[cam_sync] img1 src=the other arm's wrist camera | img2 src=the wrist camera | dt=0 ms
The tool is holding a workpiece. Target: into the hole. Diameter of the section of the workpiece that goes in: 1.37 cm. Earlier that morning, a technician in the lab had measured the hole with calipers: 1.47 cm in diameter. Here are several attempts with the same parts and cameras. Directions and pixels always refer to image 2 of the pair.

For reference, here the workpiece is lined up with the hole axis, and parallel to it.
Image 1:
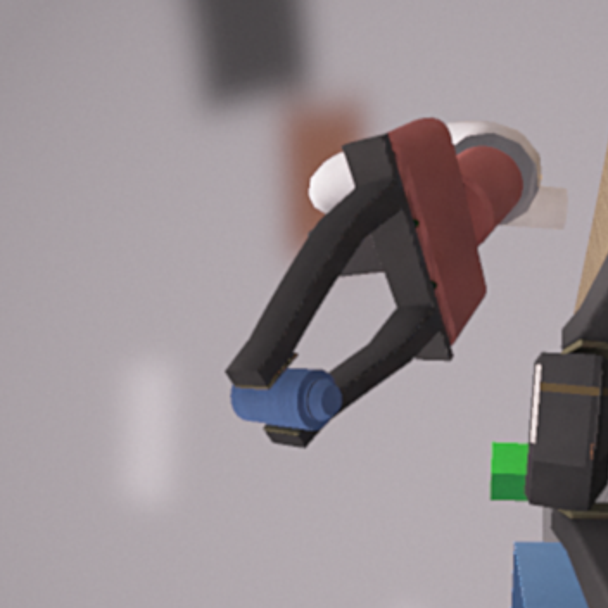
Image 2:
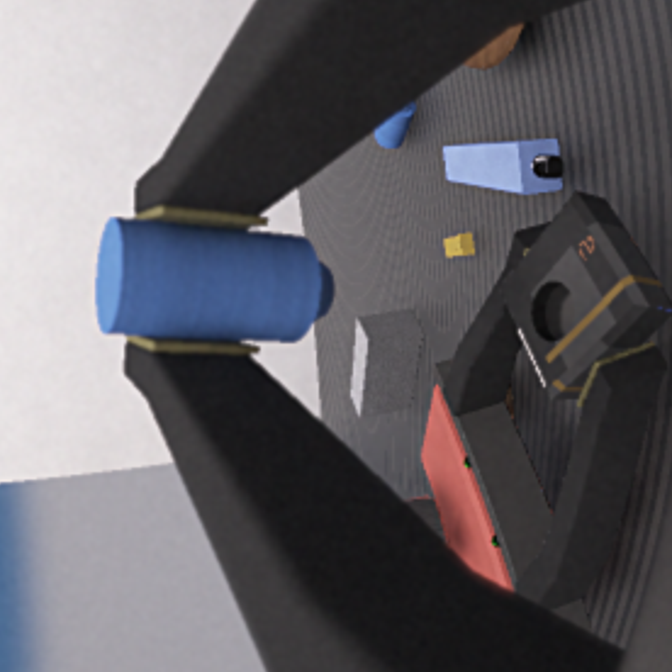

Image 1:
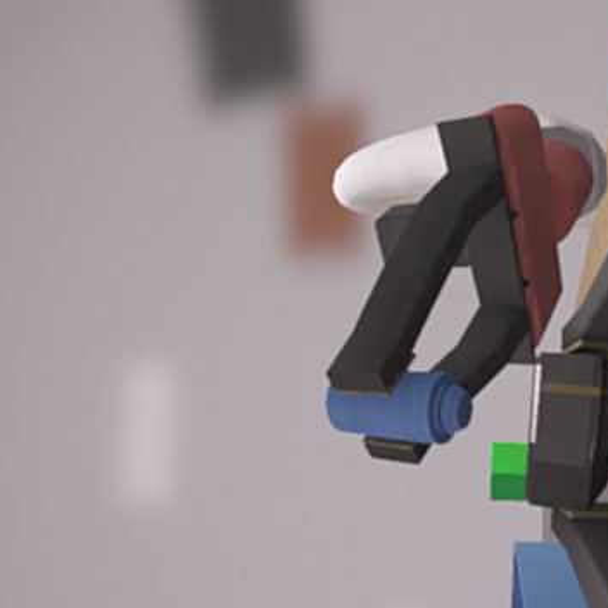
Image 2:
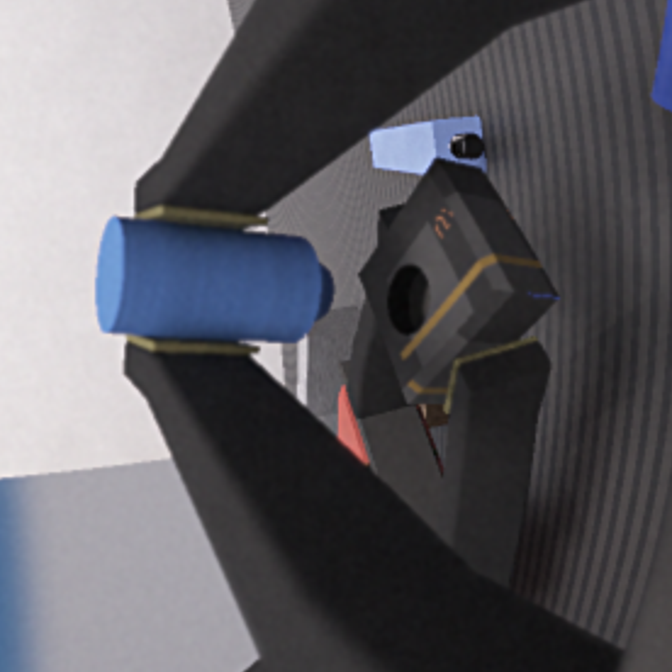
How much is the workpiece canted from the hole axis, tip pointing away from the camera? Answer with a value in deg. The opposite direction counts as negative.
0
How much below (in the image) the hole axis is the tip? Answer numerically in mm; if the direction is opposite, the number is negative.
0.0
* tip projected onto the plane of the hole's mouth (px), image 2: (409, 299)

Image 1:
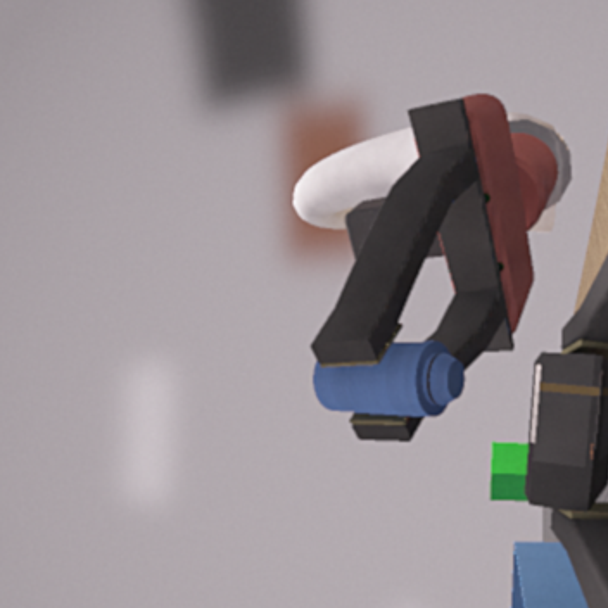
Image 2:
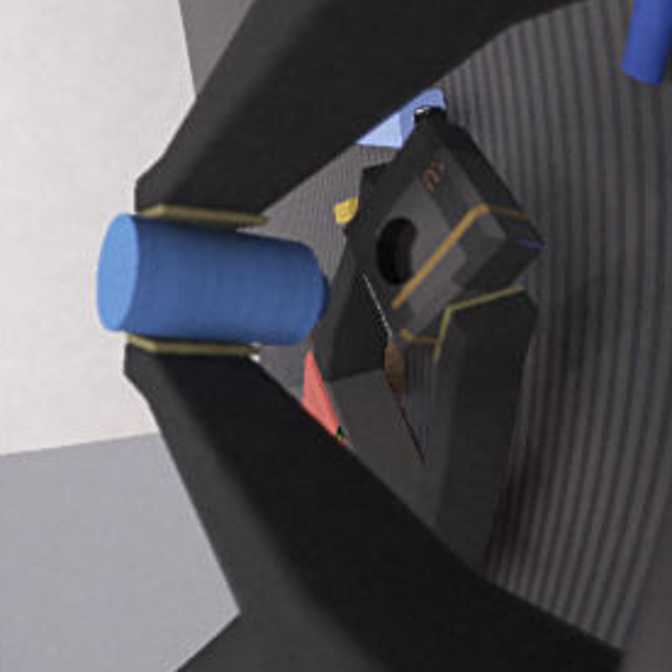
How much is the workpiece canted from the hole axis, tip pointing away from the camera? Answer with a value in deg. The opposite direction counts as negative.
0
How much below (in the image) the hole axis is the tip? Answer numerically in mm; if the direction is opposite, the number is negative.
11.0
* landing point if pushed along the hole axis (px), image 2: (396, 303)

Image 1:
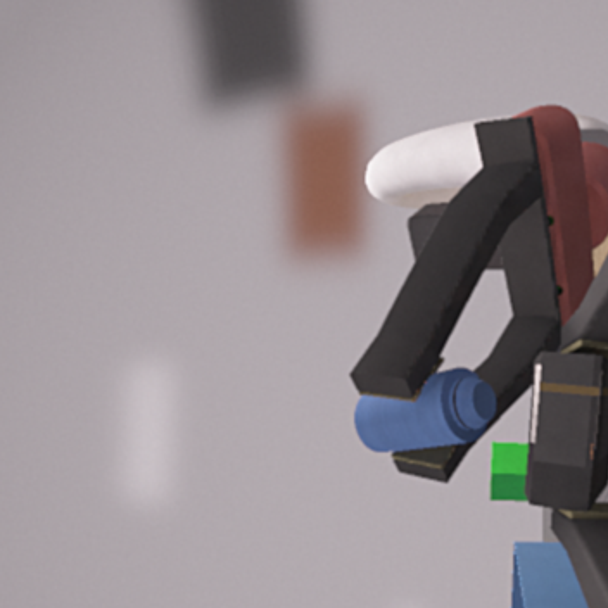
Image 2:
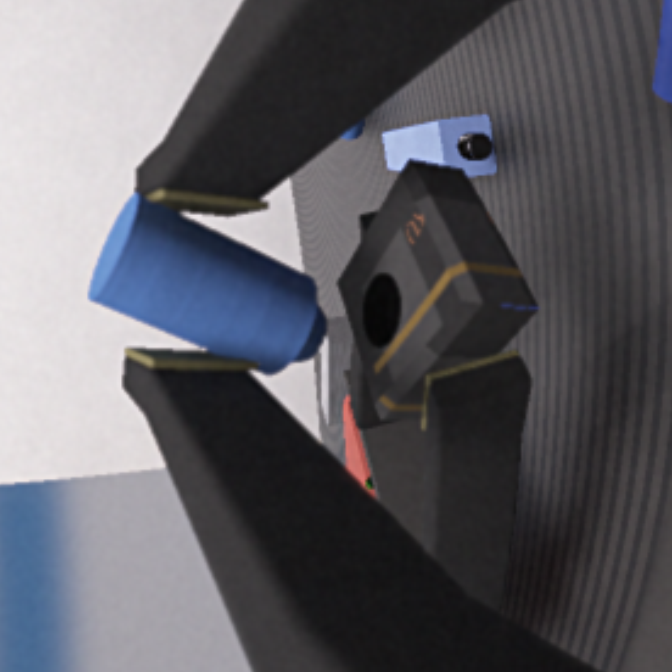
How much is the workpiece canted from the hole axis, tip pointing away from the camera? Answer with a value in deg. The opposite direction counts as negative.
3
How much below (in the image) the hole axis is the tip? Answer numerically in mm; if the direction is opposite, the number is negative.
5.9
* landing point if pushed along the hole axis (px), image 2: (376, 340)

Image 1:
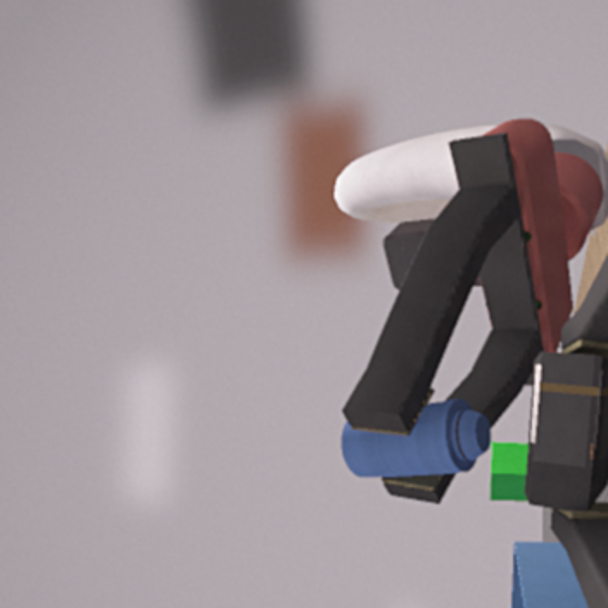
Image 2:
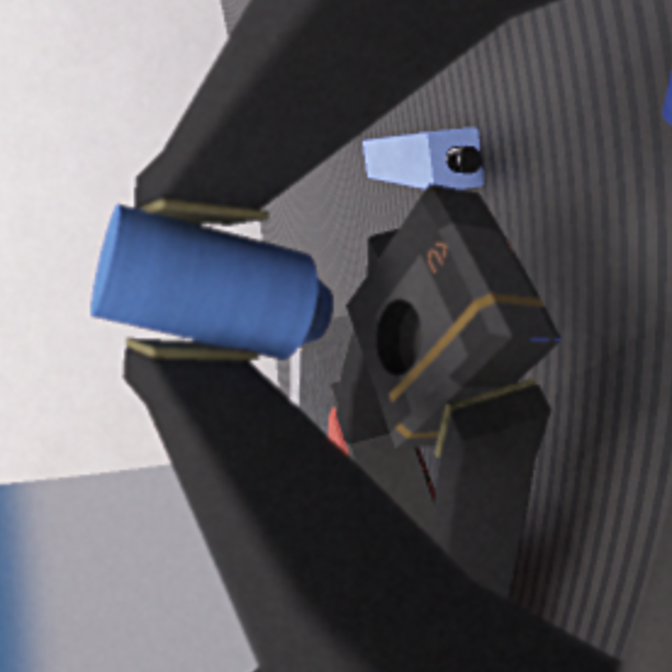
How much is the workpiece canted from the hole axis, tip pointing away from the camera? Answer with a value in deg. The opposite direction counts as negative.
-6
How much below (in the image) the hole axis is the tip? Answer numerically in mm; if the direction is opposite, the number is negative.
-3.6
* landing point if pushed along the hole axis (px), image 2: (387, 317)

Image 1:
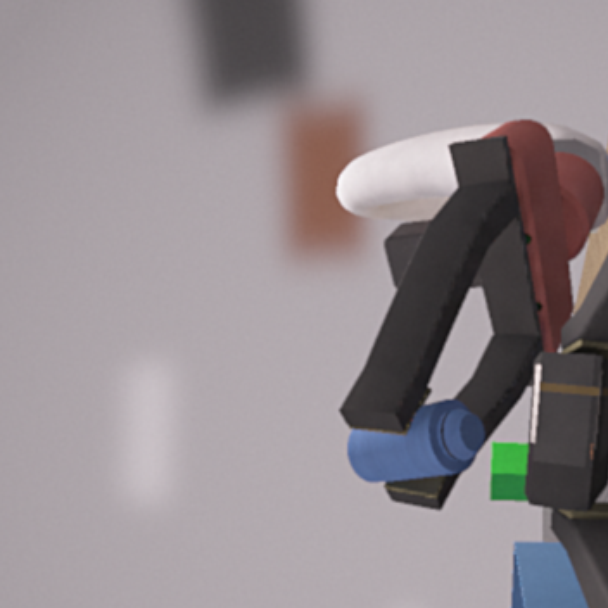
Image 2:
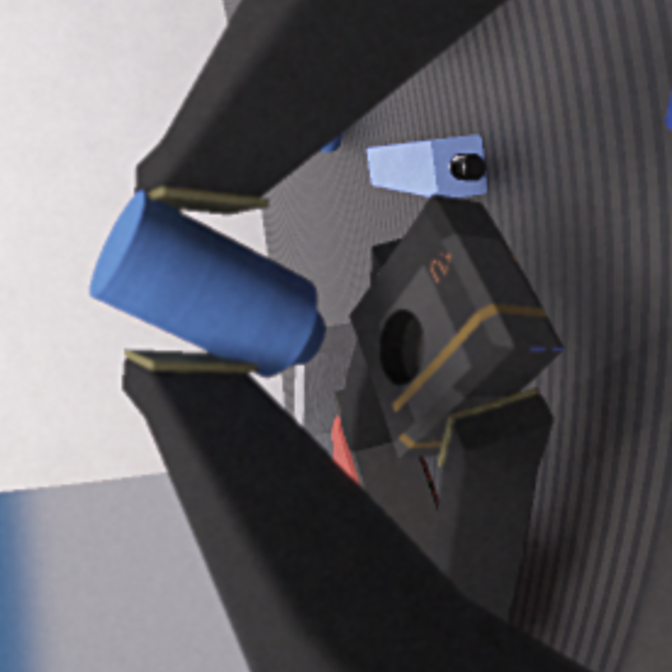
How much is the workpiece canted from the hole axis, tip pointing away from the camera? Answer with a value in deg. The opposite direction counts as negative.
2
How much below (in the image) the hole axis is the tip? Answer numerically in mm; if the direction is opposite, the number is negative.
-0.5
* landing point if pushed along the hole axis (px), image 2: (380, 343)
